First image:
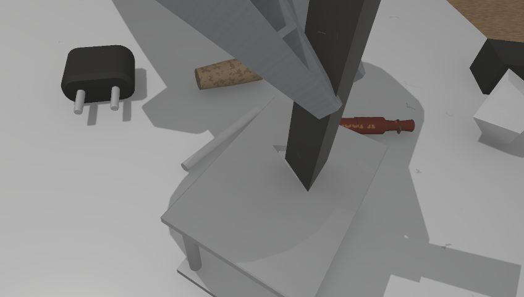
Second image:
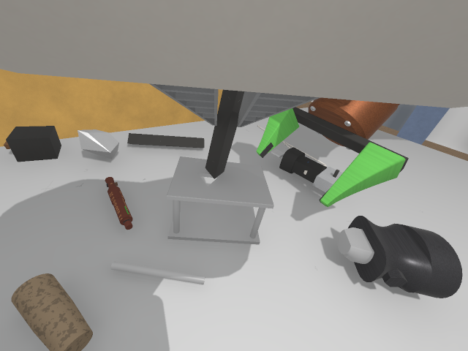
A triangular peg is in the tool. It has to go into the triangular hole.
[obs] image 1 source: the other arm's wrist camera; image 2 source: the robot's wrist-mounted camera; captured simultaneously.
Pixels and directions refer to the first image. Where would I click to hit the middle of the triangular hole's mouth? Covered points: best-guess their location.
(296, 156)

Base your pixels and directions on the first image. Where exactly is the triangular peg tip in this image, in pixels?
(306, 169)

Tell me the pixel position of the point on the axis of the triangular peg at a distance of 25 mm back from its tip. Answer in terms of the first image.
(318, 125)

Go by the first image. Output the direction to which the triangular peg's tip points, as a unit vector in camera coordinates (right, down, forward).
[-0.03, 0.59, 0.81]

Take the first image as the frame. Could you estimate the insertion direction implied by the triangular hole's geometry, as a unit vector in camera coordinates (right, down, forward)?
[-0.06, 0.67, 0.74]

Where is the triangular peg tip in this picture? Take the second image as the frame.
(214, 172)

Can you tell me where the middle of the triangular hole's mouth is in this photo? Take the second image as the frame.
(208, 177)

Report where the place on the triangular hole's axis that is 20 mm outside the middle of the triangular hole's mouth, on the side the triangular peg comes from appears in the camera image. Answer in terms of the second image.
(211, 155)

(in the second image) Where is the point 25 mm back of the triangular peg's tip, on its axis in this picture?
(221, 144)

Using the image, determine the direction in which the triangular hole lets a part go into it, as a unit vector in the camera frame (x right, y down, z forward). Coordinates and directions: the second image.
[-0.16, 0.81, 0.56]

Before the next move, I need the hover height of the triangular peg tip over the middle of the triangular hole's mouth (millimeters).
1

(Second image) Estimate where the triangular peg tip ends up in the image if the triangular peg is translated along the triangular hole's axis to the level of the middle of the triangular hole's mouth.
(214, 174)

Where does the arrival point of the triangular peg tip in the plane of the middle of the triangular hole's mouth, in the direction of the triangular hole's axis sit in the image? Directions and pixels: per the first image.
(306, 171)

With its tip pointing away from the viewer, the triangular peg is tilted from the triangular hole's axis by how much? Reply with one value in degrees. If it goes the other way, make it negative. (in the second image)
-2

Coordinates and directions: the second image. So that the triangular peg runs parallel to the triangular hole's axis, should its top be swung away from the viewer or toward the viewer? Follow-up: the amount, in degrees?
2° toward

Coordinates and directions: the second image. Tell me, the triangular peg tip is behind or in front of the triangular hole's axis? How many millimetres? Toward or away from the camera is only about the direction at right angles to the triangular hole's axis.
6 mm behind

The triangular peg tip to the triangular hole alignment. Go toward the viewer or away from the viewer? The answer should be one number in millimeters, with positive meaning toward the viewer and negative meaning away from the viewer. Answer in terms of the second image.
6

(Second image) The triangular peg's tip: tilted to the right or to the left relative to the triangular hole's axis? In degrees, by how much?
6° left

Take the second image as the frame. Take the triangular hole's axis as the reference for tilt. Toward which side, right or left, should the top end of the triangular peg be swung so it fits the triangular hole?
left
